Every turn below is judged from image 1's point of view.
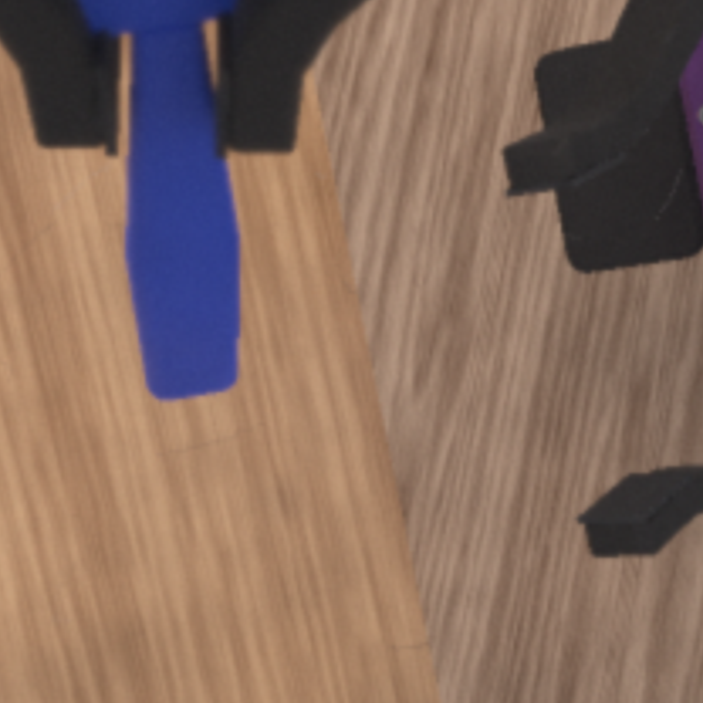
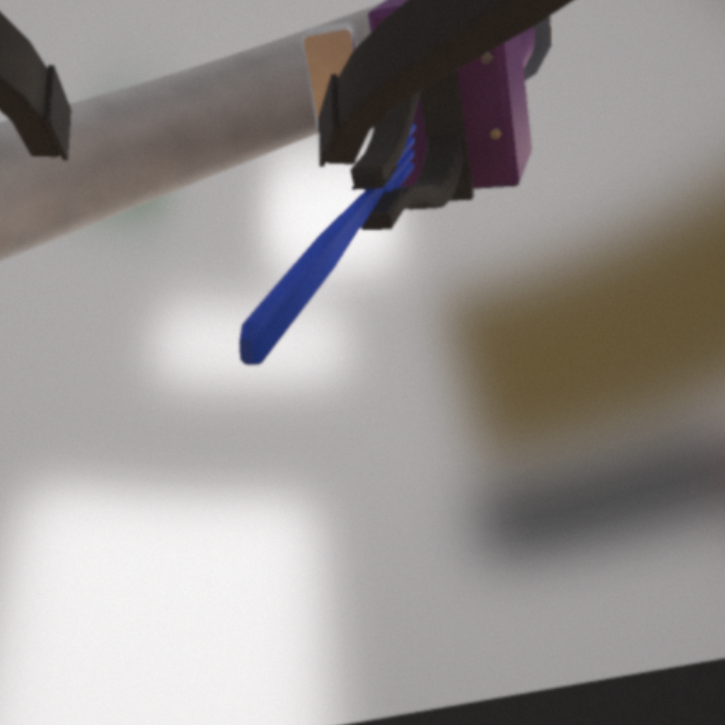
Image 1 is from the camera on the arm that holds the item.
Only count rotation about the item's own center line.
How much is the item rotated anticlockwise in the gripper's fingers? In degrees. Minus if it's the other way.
11

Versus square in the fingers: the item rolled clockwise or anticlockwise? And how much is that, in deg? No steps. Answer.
11 degrees anticlockwise
